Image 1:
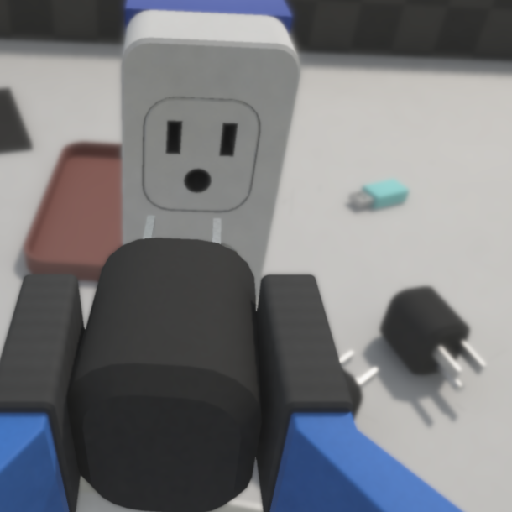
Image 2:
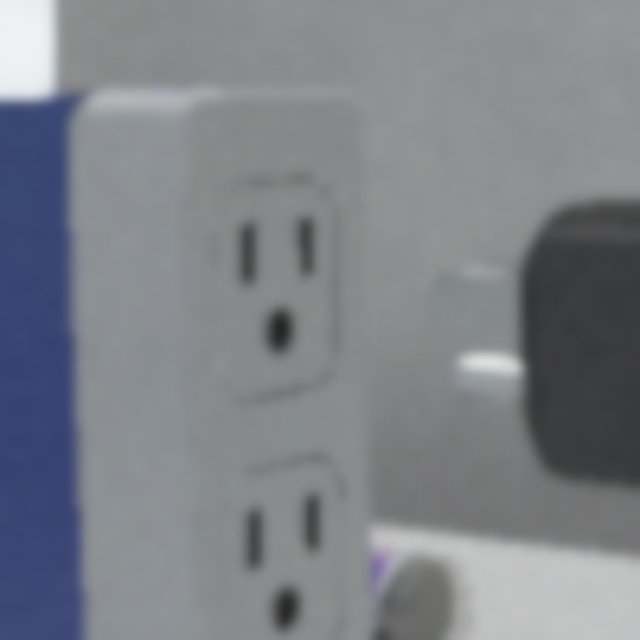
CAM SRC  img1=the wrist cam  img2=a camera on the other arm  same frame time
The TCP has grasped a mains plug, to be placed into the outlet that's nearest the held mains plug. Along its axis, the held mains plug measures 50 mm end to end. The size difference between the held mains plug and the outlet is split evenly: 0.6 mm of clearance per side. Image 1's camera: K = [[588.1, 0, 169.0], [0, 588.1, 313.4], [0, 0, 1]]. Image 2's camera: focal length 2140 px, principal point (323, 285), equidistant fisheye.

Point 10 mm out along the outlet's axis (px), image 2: (337, 291)
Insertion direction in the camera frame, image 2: [-0.79, -0.04, 0.61]
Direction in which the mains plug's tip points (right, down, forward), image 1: [0.08, -0.66, 0.75]
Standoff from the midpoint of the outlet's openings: 32.3 mm
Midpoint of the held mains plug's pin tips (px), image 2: (460, 330)
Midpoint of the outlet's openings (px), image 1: (199, 158)

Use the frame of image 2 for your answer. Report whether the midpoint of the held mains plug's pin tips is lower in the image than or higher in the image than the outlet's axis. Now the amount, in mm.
4.1 mm lower
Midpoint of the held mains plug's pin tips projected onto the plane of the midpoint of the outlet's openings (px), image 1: (181, 171)
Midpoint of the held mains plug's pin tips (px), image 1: (183, 250)
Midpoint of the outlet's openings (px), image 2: (278, 287)
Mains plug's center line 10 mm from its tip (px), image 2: (525, 334)

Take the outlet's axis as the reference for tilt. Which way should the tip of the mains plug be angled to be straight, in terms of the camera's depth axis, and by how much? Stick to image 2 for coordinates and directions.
Toward the camera, 5°

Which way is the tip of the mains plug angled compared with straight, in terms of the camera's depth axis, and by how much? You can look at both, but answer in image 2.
Away from the camera, 5°
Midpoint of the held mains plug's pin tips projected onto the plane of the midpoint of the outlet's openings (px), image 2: (259, 317)
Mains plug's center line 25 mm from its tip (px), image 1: (174, 336)

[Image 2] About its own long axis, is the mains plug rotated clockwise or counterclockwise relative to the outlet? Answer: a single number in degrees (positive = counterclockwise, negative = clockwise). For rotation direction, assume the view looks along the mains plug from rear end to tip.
3

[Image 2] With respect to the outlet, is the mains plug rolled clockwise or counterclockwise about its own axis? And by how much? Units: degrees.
3° counterclockwise
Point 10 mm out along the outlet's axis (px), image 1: (201, 180)

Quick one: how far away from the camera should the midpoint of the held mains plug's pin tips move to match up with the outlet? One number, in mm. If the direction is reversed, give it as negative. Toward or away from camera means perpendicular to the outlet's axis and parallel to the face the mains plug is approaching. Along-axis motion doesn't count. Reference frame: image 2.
3.6

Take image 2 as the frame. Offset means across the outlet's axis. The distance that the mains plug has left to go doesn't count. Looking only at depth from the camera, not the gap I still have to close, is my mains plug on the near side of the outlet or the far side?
It's on the near side.
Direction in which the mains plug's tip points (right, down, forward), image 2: [-0.74, -0.04, 0.67]
